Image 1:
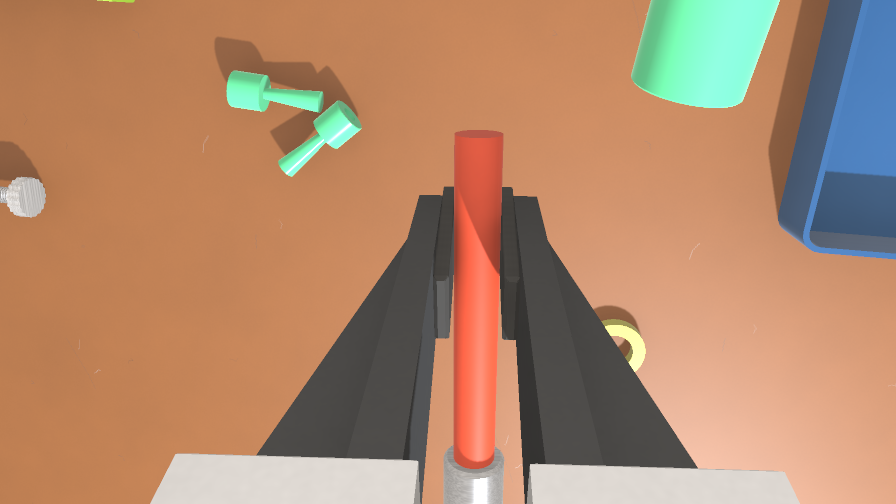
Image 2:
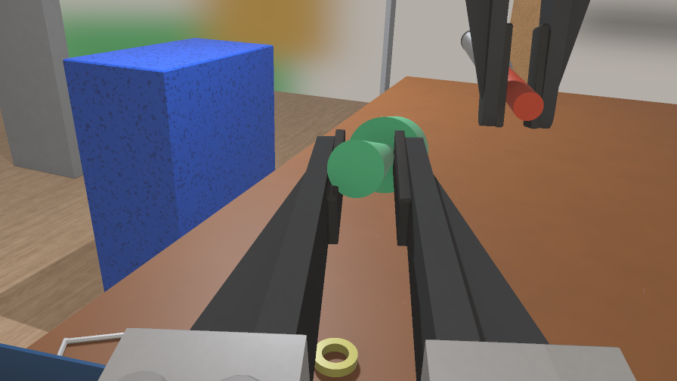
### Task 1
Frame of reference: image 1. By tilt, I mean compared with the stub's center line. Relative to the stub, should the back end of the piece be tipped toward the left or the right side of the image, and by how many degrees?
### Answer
Toward the left side, 8.7 degrees
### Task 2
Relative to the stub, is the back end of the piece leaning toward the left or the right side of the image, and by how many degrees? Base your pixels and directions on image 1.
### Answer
Toward the right side, 8.7 degrees
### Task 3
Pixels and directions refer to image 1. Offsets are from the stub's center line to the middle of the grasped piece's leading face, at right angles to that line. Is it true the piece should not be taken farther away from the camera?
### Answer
Yes
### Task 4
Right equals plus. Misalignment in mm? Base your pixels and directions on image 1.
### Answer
28.0 mm
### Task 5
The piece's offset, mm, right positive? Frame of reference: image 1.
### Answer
28.0 mm
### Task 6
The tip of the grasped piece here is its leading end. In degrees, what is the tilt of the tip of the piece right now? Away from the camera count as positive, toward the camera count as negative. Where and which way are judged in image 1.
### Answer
+11.9°
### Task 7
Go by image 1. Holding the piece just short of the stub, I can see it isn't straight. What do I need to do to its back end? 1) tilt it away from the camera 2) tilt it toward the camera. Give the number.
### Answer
1
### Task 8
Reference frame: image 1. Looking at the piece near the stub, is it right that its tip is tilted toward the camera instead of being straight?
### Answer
No
